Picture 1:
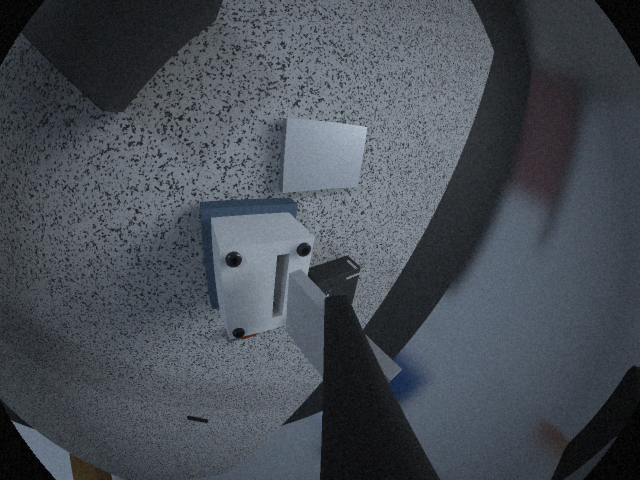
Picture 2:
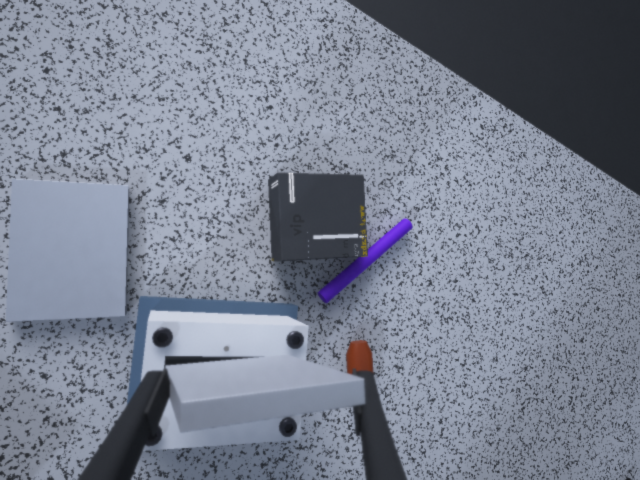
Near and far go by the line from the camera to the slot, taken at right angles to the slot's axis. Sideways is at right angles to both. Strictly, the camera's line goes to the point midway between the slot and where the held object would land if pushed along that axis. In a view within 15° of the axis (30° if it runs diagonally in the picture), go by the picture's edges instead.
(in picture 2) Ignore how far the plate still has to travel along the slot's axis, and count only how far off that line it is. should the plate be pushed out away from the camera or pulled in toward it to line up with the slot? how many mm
pushed out away from the camera, 1 mm

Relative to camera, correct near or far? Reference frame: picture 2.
Far

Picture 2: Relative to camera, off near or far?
Near

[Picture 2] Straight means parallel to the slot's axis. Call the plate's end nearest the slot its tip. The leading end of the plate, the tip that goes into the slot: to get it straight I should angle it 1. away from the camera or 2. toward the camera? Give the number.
2

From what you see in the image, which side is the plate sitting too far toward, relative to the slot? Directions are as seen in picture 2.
The right

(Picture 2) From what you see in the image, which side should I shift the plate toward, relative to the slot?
The left

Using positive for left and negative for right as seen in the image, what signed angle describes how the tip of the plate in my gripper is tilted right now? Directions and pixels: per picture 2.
6°

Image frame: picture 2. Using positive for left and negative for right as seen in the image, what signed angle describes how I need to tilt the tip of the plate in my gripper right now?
-6°

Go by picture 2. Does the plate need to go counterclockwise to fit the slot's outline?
No

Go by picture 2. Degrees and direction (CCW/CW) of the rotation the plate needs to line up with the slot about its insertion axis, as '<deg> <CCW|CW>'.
5 CW

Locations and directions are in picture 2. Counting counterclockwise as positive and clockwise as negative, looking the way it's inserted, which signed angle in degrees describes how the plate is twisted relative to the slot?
5°
